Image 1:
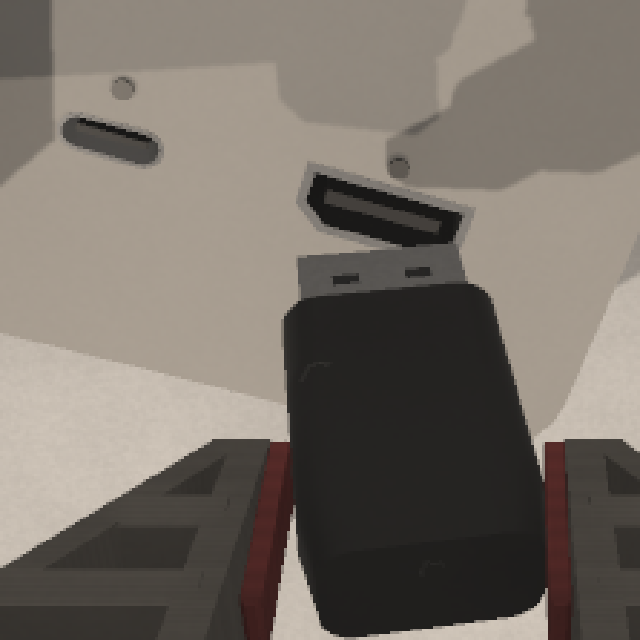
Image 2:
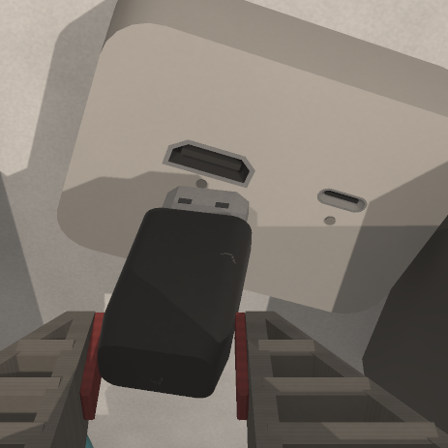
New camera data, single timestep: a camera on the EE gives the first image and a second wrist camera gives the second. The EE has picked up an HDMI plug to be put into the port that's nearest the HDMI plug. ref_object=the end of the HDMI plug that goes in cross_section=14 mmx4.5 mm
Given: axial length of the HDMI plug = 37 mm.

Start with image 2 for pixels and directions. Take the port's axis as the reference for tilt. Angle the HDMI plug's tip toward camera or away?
toward
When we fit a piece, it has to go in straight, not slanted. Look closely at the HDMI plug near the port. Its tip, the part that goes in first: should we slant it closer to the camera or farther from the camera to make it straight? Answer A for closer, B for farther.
A
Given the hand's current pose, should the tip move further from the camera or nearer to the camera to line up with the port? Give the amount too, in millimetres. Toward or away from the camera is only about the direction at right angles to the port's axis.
0 mm
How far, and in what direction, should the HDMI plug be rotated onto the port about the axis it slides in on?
19 degrees clockwise
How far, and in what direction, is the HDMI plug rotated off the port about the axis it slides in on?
19 degrees counterclockwise
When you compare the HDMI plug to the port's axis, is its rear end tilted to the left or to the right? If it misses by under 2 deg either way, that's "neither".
left
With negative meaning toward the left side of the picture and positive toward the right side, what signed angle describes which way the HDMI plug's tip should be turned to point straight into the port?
-8°
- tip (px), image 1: (378, 269)
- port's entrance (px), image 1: (382, 216)
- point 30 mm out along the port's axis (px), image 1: (368, 401)
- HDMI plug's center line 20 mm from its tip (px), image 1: (403, 416)
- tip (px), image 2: (208, 198)
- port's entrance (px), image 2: (210, 162)
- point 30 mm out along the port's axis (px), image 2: (201, 289)
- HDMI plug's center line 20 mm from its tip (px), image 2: (183, 279)
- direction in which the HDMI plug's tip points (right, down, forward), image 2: [0.17, -0.56, 0.81]
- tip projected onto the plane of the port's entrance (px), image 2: (210, 161)
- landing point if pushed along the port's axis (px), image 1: (382, 217)
